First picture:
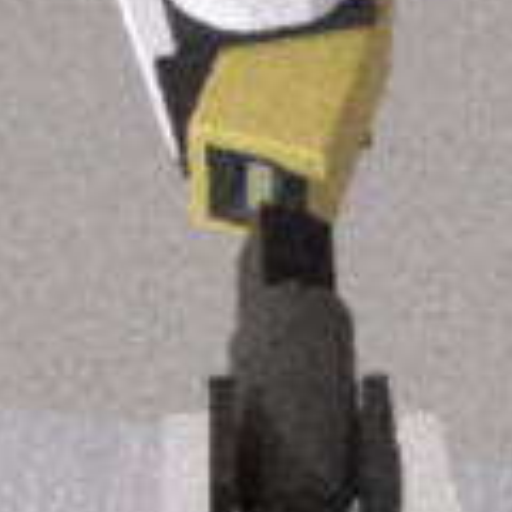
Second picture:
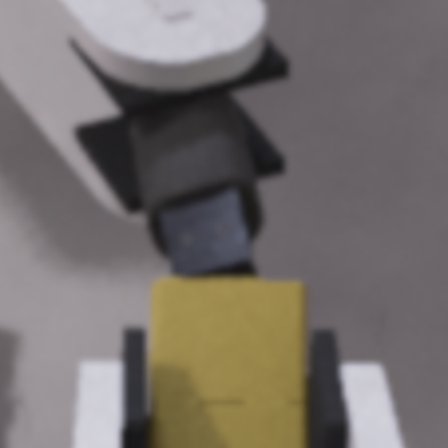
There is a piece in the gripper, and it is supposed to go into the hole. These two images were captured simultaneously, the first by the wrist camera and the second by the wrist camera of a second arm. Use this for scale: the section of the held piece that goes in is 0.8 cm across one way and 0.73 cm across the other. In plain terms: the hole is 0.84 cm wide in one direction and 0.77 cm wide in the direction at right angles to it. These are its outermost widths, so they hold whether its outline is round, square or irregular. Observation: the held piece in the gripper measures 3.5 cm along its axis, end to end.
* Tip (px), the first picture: (285, 237)
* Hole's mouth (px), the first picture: (256, 193)
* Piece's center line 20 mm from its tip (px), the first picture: (292, 396)
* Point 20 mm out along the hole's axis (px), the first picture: (190, 357)
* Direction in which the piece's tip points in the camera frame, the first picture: [-0.02, -0.77, 0.64]
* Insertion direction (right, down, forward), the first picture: [0.30, -0.81, 0.51]
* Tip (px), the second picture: (221, 298)
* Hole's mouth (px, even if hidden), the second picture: (227, 316)
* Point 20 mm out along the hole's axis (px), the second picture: (228, 145)
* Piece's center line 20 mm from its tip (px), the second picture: (196, 178)
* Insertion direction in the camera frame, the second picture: [-0.01, 0.88, -0.47]
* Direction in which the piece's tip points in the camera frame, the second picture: [0.13, 0.69, -0.71]
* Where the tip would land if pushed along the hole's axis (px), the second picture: (221, 339)
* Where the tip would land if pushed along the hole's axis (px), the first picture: (300, 200)
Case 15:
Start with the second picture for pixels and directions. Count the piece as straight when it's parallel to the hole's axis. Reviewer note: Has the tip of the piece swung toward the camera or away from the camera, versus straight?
The tip has swung 18.2° toward the camera.
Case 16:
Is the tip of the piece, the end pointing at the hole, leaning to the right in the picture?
Yes
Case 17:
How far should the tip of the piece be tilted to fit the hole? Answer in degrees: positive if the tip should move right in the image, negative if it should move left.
-8.0°
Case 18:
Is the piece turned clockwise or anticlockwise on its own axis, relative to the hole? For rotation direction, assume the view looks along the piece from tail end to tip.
Clockwise
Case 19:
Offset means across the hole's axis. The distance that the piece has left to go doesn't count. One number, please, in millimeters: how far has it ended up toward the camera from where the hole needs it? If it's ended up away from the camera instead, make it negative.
-4 mm
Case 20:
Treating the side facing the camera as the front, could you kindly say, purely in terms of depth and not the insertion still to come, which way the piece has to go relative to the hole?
Toward the front
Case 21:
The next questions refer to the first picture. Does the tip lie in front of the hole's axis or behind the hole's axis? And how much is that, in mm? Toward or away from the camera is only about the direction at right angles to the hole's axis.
1 mm in front
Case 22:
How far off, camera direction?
1 mm too close to the camera.
